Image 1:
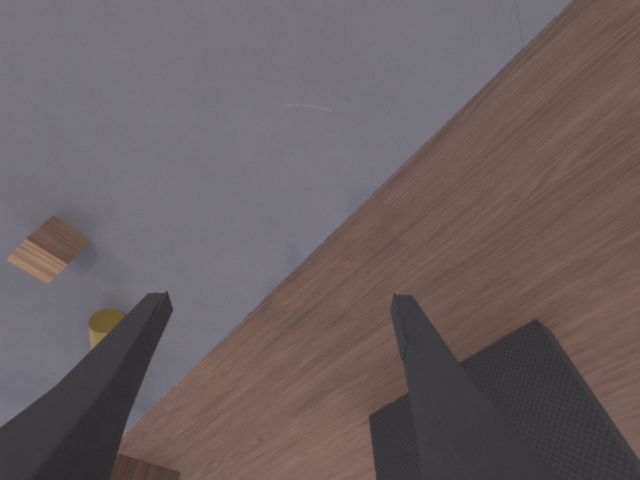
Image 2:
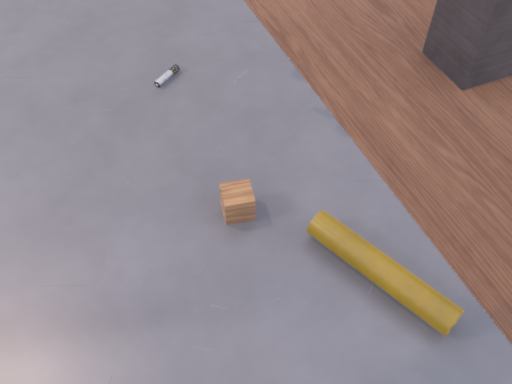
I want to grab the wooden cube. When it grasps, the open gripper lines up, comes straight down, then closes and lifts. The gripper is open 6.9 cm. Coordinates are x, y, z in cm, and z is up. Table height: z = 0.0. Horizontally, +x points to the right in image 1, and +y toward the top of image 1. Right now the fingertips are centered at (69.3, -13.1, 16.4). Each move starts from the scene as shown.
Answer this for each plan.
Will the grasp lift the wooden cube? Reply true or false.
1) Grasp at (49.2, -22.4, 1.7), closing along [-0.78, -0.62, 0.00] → true
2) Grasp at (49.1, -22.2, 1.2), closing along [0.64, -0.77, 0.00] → true
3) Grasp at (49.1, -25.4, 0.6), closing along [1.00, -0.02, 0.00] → false
